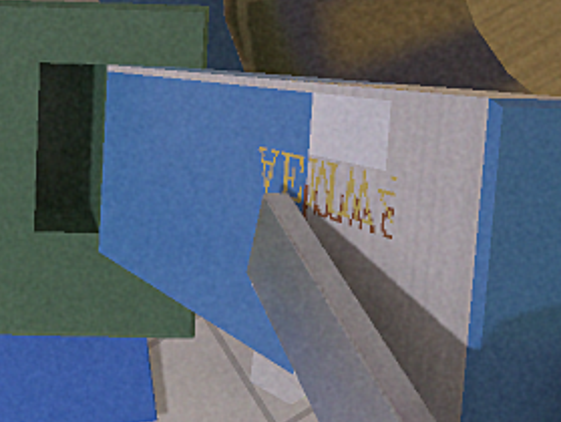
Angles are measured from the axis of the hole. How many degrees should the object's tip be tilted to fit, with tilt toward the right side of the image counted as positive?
12°

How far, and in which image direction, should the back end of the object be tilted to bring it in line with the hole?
12° to the left

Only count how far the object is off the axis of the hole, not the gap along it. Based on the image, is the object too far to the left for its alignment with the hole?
No

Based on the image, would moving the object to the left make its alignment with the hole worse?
No

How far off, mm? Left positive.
-8 mm

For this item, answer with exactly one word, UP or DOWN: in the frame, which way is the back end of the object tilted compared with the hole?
DOWN
